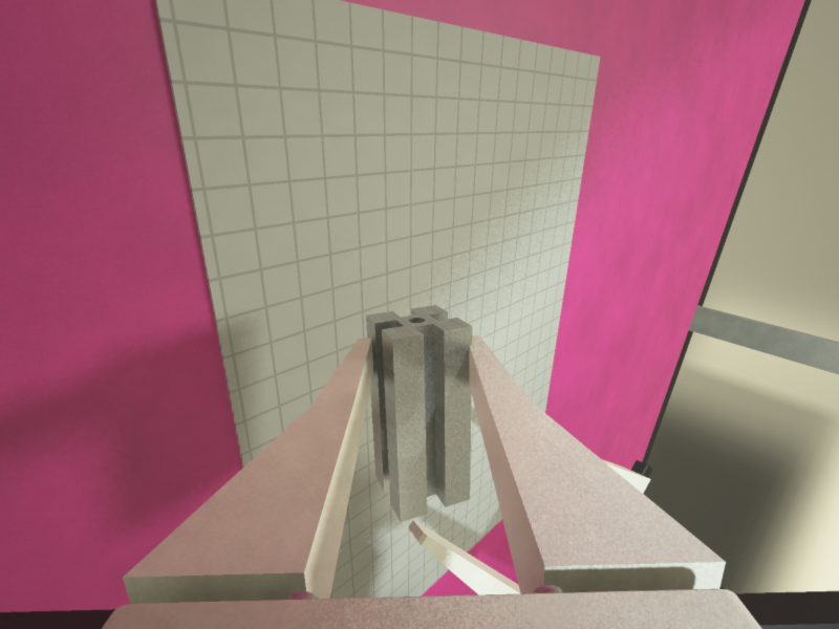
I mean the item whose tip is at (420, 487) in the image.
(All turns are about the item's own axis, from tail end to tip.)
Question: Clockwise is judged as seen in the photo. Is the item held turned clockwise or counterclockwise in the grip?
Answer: Counterclockwise

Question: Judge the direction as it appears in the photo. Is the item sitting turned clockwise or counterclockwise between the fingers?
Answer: Counterclockwise

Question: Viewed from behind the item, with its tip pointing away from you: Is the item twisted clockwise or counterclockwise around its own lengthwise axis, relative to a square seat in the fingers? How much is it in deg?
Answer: Counterclockwise, 23.0°

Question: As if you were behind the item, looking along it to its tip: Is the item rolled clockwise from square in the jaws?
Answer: No
